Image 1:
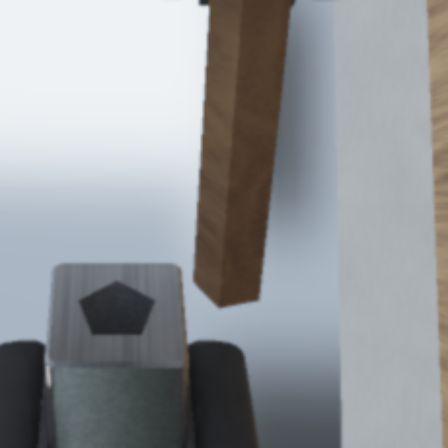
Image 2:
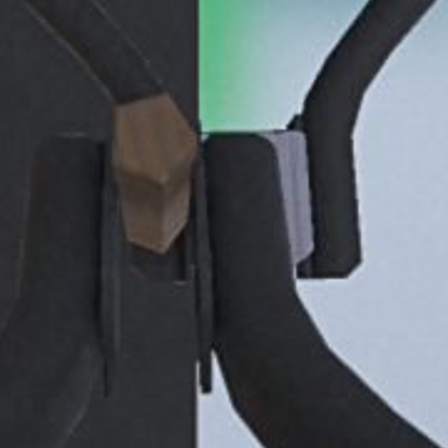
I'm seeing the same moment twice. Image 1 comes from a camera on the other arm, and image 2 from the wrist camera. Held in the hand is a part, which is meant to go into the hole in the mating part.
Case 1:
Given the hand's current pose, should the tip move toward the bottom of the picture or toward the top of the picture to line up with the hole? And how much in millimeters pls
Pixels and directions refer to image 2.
3 mm up
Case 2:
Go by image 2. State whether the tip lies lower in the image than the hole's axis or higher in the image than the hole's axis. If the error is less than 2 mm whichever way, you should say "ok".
Lower
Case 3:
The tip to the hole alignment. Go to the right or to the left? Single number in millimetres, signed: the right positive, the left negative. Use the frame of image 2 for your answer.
12
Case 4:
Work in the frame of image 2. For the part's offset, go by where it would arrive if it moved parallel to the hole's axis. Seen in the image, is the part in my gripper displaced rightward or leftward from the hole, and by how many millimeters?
Leftward, 12 mm
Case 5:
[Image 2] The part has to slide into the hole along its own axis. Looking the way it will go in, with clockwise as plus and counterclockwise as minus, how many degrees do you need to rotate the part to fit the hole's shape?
+15°
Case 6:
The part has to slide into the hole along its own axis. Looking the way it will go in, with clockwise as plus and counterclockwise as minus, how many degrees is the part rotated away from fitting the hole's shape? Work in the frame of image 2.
-15°
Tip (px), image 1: (228, 286)
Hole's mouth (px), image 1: (116, 309)
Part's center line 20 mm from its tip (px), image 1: (241, 136)
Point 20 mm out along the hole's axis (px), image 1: (116, 156)
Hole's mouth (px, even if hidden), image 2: (251, 191)
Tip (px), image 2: (154, 221)
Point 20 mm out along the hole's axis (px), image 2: (263, 166)
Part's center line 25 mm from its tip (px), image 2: (153, 190)
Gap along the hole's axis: 0 mm
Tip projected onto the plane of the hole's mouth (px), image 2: (154, 221)
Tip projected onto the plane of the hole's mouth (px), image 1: (228, 287)
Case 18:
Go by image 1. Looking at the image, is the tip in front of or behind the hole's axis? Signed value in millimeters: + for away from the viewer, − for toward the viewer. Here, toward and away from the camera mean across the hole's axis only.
4
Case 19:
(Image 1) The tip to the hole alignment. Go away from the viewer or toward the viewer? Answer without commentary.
Toward
